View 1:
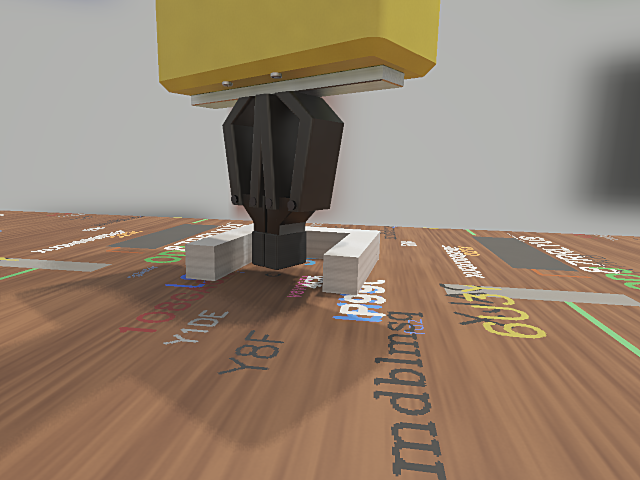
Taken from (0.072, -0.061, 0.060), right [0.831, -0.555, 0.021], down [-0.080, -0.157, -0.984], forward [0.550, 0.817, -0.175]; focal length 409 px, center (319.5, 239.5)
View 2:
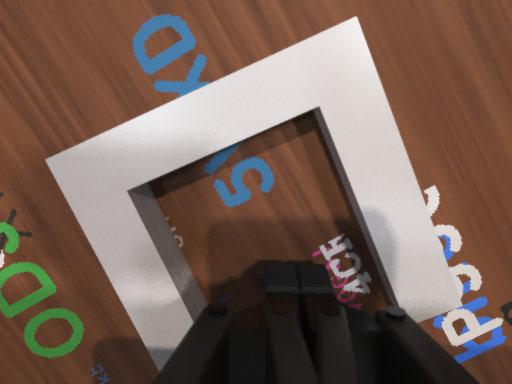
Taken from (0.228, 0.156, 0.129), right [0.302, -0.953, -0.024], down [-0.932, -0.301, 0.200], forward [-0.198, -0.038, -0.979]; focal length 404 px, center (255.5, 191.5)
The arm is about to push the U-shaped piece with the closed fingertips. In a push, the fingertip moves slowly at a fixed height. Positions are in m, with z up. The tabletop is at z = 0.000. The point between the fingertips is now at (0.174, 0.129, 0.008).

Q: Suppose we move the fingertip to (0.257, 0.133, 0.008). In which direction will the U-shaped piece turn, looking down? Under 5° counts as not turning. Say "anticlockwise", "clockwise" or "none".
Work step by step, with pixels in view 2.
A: The push goes from (294, 297) to (376, 31).
In view 2, it goes mostly up.
The center of mass is at (248, 199).
The push's line passes right of the center of mass.
Pushing up, right of the center of mass, turns it counterclockwise.
Answer: anticlockwise
